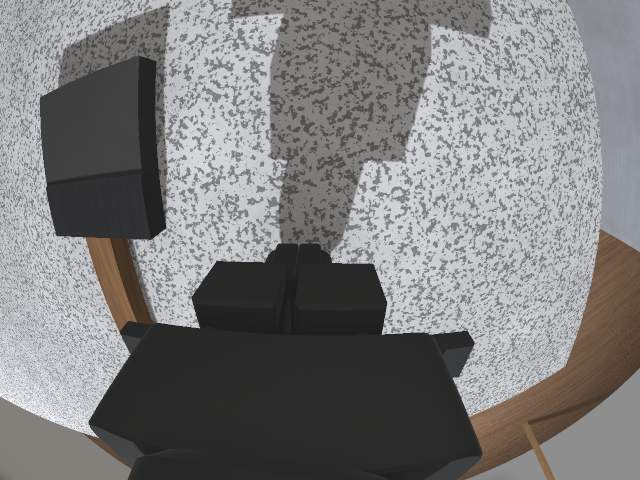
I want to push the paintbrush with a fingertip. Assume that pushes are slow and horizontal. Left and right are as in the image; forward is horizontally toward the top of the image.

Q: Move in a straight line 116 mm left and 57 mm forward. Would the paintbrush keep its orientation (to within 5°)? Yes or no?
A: No

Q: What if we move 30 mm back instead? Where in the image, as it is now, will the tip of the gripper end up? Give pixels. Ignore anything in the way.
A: [302, 331]

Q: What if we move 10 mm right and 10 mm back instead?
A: [324, 294]
